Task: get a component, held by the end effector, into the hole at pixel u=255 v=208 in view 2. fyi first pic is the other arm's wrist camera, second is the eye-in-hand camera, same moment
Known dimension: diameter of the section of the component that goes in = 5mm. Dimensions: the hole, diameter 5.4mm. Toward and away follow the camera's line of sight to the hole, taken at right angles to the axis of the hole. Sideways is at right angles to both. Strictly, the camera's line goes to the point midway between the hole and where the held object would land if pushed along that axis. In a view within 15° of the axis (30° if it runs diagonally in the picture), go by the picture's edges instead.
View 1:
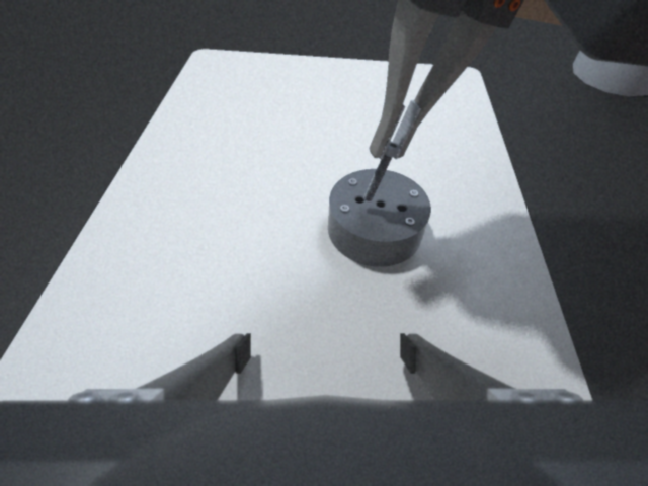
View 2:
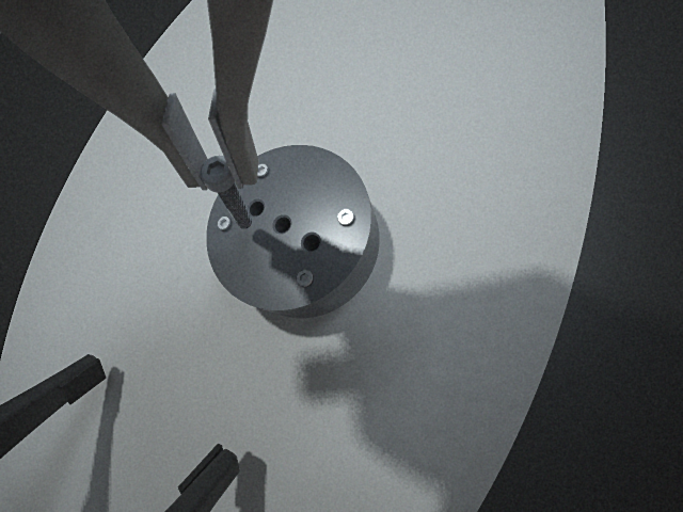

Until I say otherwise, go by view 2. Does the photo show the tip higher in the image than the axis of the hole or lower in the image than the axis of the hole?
lower

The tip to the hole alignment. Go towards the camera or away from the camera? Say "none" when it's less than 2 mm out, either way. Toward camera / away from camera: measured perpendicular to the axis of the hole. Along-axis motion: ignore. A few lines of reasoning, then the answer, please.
View 2: tip at [244, 221], hole at [255, 208]
View 1: tip at [367, 198], hole at [359, 199]
Let g be the gap along the axis, d the offset away from view 2's camera, and s the offset downward in view 2
s ≈ 5.7 mm
In view 2 it looks -0.3 mm out along the axis: 0.56 g + 0.83 d - 0.03 s = -0.3
In view 1 it looks 4.1 mm across the axis (right is positive): -0.98 d - 0.2 s = 4.1
Solving: g = 7.7 mm, d = -5.3 mm
=> away

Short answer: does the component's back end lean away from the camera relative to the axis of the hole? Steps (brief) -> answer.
Tip at [244, 221]
30 mm back along its center line: [220, 177]
If it were straight, that would be at [191, 179]
The difference has a component of 18.0 px towards the camera
At about 2.97 px/mm, that's 18.0 / 2.97 = 6.1 mm
Its back end leans asin(6.1 / 30) = 12° that way, so its tip points away from the camera
=> no

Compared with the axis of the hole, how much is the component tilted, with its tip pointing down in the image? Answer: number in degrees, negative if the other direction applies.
+9
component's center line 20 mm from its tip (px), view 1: [381, 169]
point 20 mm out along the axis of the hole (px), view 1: [363, 172]
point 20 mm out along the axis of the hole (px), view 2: [227, 182]
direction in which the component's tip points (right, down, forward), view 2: [-0.05, 0.26, 0.96]
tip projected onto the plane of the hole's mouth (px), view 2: [255, 229]
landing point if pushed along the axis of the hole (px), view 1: [366, 208]

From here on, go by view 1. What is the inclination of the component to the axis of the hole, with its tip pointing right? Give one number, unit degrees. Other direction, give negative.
-13

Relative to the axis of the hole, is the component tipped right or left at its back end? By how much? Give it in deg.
13° right

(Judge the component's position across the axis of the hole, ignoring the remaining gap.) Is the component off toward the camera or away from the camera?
toward the camera
